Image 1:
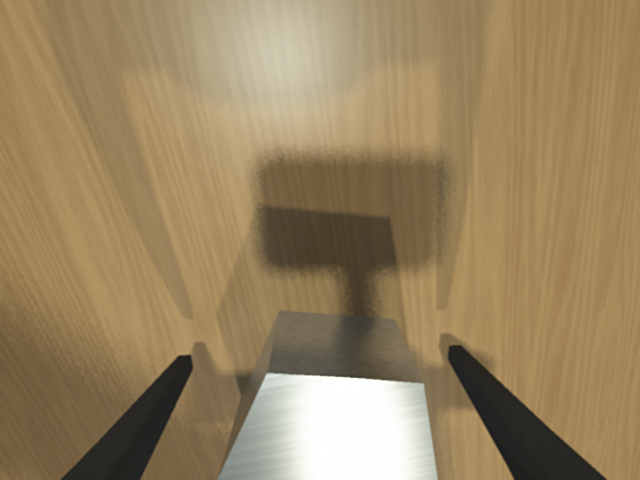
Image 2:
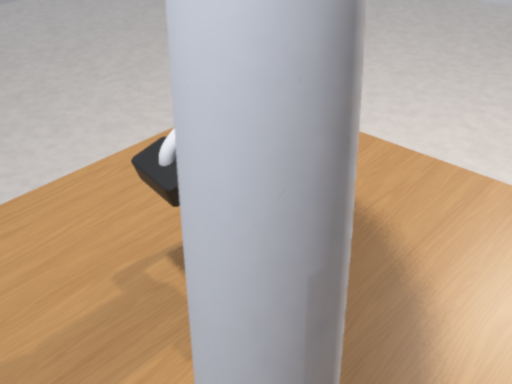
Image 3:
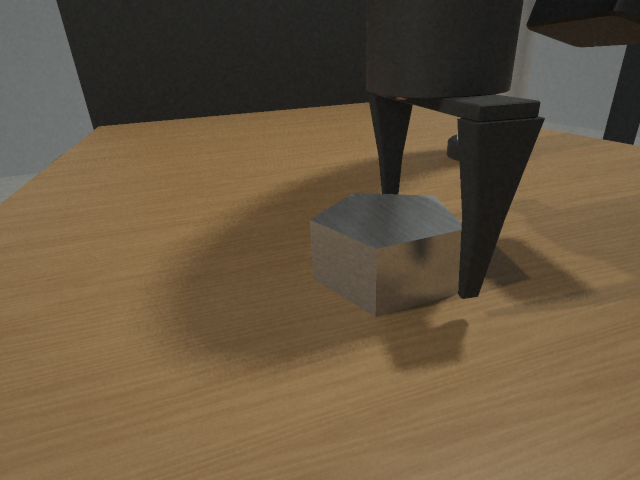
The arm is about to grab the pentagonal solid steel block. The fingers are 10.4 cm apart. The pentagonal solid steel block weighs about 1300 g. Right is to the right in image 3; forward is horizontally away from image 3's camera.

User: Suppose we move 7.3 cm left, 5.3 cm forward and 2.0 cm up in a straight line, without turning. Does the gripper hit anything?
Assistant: Yes.
